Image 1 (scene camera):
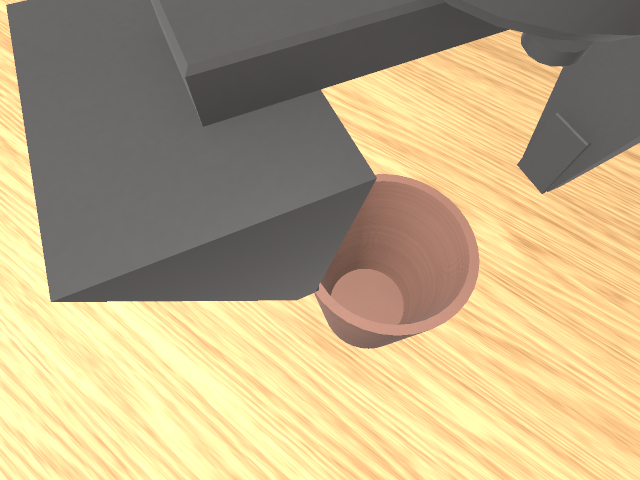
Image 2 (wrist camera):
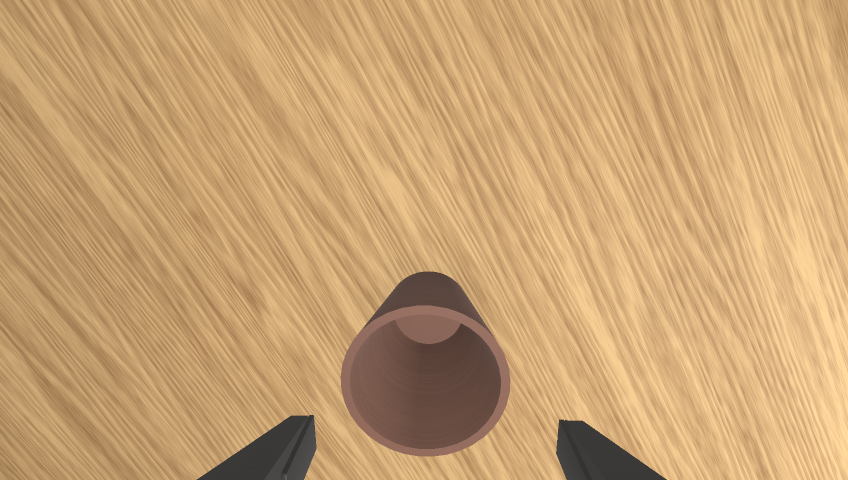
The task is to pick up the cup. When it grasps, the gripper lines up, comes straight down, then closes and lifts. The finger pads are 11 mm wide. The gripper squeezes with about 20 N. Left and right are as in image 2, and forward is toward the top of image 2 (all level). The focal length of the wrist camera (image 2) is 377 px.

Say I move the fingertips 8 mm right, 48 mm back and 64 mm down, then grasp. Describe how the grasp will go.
A finger catches its edge, and pushes it aside.

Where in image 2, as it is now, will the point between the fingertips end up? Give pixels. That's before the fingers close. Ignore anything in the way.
[452, 423]

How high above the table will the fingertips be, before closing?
47 mm

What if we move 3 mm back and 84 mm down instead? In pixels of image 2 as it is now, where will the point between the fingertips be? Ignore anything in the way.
[435, 314]

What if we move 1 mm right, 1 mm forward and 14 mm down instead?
[438, 397]

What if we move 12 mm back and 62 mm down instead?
[435, 355]

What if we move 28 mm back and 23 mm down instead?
[434, 455]

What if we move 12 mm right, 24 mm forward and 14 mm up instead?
[489, 385]

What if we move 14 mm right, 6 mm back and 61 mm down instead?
[469, 343]
